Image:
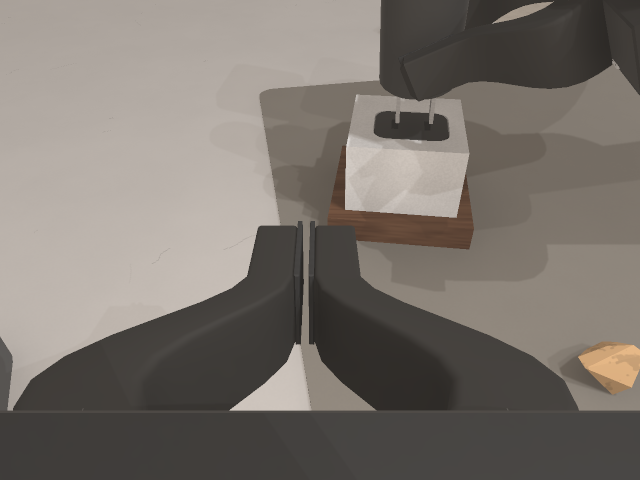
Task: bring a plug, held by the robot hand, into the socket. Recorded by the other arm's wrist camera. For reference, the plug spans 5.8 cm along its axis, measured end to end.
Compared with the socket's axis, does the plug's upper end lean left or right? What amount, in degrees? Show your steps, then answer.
Leading end at [413, 119]
30 mm back along its center line: [420, 48]
If it were straight, that would be at [423, 40]
The difference has a component of 2.0 px left
At about 2.92 px/mm, that's 2.0 / 2.92 = 0.7 mm
Its upper end leans asin(0.7 / 30) = 1° that way, so its leading end points right
=> left, 1°

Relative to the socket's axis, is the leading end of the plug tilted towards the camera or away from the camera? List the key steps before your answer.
If it were straight, the plug would be seen about 63° from end-on
It's seen about 52° from end-on
Its upper end leans 63 - 52 = 11° towards the camera, so its leading end points away from the camera
=> away

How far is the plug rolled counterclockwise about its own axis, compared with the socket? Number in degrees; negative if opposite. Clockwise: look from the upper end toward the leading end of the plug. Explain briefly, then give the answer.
Across its leading end, its midline runs from [395, 118] to [432, 119]
Matched to the socket, that would run from [395, 118] to [432, 119]
So it's rolled about 0°
=> 0
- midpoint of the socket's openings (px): [411, 125]
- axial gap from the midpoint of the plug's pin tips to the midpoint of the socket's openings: 2.5 mm
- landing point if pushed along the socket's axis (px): [413, 125]
